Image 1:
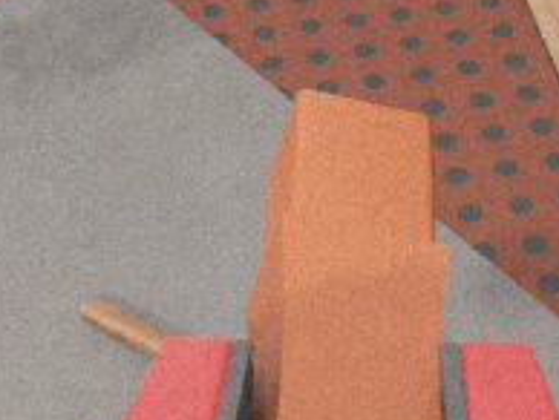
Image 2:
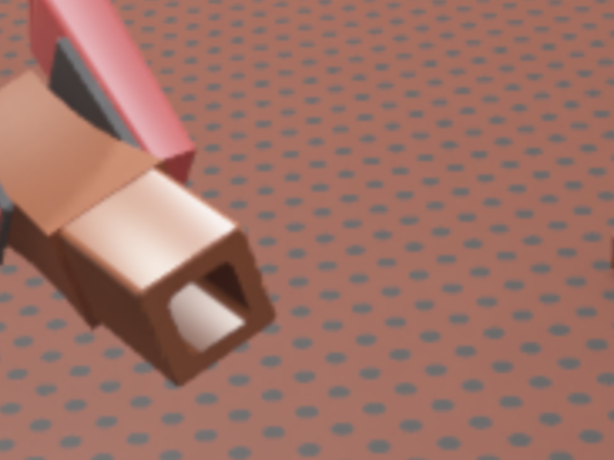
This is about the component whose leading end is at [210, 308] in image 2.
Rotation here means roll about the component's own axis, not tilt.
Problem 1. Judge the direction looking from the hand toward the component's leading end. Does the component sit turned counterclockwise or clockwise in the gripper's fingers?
Clockwise
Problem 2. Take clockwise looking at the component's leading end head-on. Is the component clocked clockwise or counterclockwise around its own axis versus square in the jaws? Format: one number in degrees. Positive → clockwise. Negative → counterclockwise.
-17
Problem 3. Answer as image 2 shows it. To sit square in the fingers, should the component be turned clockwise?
Yes
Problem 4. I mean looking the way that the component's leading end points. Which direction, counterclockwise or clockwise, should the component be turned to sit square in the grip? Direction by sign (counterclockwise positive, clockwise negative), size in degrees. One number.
17
